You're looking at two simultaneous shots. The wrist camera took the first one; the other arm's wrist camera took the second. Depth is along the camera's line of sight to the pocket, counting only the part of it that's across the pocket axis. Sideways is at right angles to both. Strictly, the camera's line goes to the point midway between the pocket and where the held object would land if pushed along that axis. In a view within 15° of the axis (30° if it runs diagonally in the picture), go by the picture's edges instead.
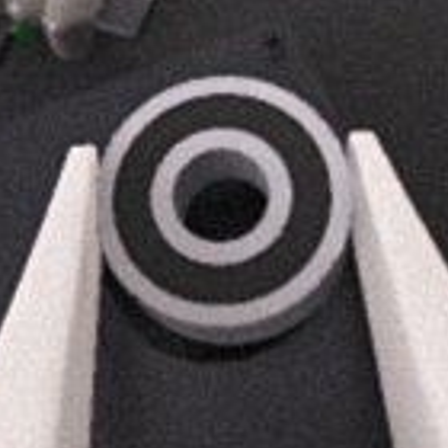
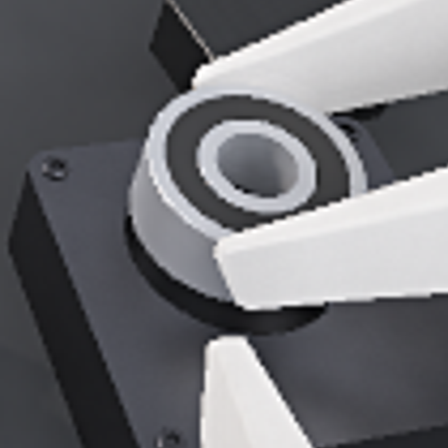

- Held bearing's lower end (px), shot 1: (229, 221)
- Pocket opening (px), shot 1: (215, 234)
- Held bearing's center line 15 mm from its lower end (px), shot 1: (220, 195)
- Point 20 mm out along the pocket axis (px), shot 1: (206, 203)
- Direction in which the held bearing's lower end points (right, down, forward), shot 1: [0.13, 0.42, 0.90]
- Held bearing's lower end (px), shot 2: (234, 216)
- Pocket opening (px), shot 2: (234, 242)
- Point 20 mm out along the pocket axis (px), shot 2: (266, 174)
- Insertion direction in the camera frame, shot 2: [-0.11, 0.63, 0.77]
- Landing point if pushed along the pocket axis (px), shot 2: (227, 230)
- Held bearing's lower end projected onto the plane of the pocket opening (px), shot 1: (230, 227)
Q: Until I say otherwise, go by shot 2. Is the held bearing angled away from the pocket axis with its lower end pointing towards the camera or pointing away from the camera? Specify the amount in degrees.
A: Away, 2°
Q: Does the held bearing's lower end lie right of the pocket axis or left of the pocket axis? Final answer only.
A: Left
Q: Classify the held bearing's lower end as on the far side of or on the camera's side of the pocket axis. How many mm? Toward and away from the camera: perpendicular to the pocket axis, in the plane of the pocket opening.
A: Far side, 2 mm
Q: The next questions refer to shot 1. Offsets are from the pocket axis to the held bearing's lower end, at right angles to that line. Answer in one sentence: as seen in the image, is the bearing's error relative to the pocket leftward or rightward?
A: Its error is rightward.
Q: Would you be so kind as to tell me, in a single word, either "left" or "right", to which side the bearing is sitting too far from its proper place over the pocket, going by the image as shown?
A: right
